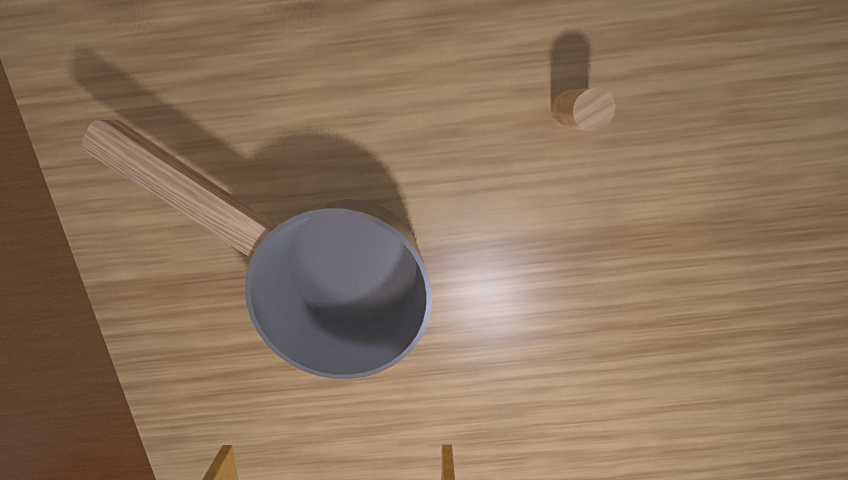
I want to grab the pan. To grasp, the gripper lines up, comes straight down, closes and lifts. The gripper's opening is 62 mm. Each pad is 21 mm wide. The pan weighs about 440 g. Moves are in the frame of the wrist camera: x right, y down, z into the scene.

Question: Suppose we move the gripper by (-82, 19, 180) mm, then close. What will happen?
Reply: A finger hits the pan on the way in.
